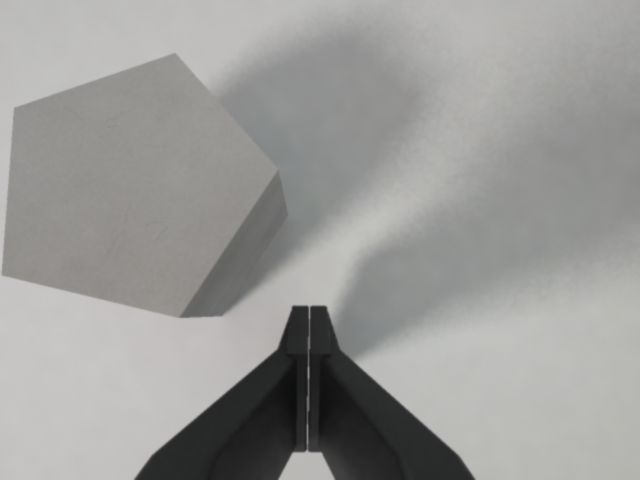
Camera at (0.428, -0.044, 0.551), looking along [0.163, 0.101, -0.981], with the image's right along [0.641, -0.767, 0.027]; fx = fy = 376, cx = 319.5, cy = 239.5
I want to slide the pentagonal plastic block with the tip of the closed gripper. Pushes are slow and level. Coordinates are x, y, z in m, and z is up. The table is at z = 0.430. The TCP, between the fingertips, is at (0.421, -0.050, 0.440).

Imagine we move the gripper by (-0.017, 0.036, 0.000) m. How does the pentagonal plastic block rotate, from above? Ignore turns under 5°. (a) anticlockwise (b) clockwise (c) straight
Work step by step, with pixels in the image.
The push goes from (308, 347) to (173, 312).
In the image, it goes mostly left.
The center of mass is at (164, 204). Projected to the push's height, it's at (176, 213).
The push's line passes below the center of mass.
Pushing left, below the center of mass, turns it clockwise.
Answer: b
